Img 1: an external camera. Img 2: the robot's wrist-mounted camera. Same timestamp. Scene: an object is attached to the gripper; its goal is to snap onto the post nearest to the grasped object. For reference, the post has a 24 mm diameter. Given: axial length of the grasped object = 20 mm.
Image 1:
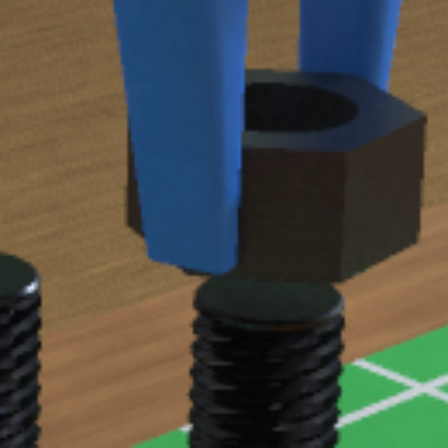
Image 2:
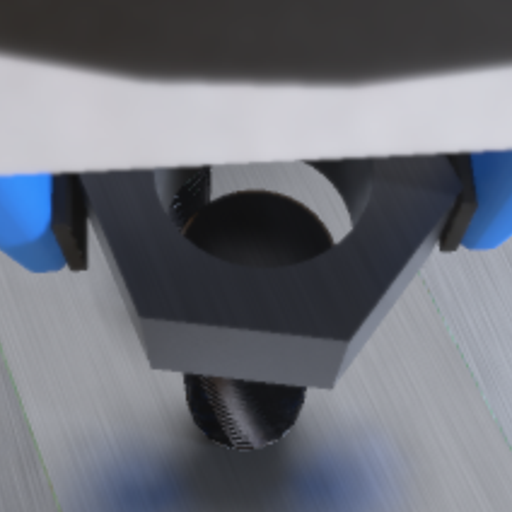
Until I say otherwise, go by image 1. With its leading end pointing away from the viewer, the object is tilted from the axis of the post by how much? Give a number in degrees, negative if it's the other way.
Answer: 0
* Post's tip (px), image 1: (269, 293)
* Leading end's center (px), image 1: (270, 235)
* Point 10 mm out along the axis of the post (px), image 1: (272, 232)
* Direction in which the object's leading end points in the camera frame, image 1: [0.00, 0.94, 0.34]
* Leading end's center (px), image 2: (258, 235)
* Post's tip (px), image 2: (256, 263)
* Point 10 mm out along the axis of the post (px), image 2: (258, 236)
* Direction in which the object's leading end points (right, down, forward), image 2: [-0.01, 0.37, 0.93]
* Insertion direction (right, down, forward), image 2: [-0.02, 0.36, 0.93]
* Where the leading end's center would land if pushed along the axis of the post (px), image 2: (255, 262)
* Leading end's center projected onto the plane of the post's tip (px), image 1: (268, 293)
